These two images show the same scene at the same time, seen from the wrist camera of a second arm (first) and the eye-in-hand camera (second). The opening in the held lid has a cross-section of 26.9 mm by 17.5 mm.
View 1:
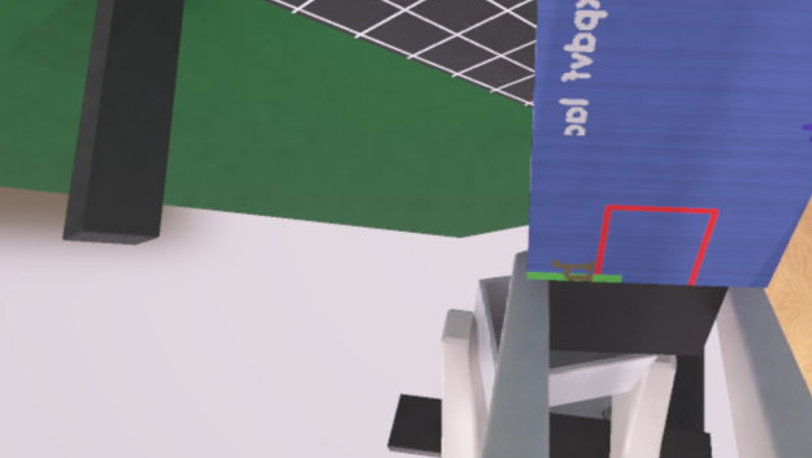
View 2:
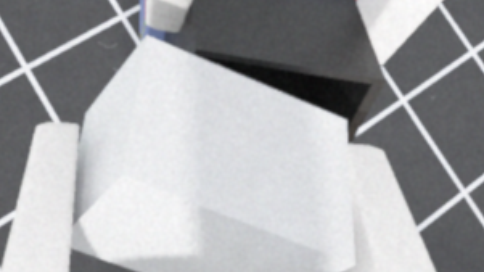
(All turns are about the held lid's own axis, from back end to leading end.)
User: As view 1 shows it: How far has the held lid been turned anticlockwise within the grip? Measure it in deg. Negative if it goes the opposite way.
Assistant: +19
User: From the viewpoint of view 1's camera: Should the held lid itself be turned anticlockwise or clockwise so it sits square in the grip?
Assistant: Clockwise
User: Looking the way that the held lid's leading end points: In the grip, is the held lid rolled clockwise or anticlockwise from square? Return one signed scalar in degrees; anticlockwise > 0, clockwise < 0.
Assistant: -19
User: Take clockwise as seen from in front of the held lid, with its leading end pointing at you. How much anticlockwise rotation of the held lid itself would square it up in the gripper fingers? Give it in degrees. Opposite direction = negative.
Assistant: -19
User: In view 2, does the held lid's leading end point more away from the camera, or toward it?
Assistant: Away
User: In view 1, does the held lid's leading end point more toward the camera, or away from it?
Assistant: Toward
